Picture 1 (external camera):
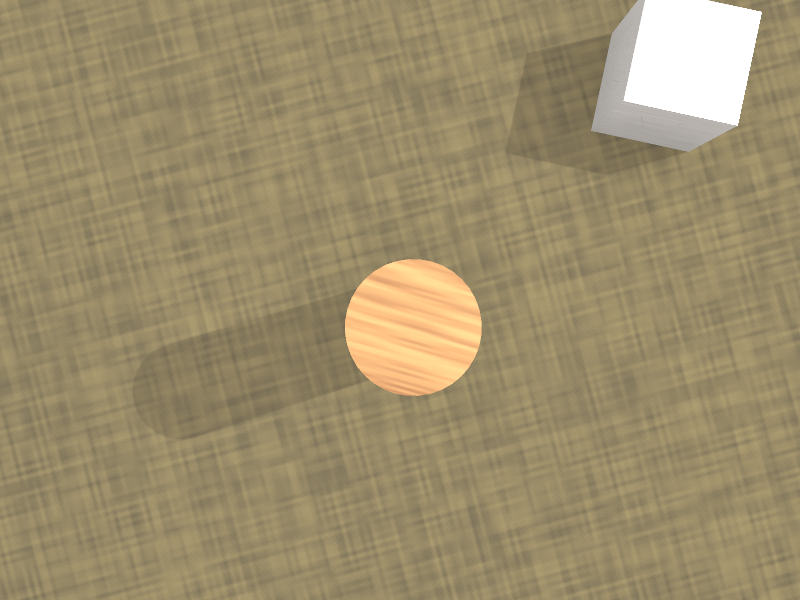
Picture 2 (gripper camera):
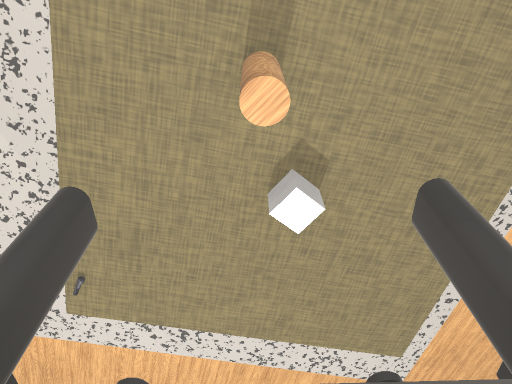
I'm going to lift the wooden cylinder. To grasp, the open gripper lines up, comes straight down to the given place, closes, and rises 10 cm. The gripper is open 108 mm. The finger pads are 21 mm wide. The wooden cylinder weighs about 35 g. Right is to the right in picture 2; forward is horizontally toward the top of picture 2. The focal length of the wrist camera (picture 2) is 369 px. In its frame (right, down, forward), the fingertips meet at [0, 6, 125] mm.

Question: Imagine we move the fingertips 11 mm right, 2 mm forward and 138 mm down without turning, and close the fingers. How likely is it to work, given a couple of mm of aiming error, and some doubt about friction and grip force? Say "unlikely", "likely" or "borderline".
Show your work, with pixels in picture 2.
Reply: Open fingertips: [187, 94] and [351, 91]
Their height above the table: 55 mm
Way in: clear.
The fingers overlap it by 26 mm from their tips.
Width at the pads: 30 mm
Once gripped, the pads press on it head-on.
Weight: about 35 g
Center of mass: [262, 84], 2 mm horizontally from the middle of where it's gripped
The pads can hold that.
Answer: likely

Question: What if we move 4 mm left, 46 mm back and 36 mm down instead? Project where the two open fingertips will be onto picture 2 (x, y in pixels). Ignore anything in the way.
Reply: [133, 251] and [356, 245]

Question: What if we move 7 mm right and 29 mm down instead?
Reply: [139, 172] and [404, 166]
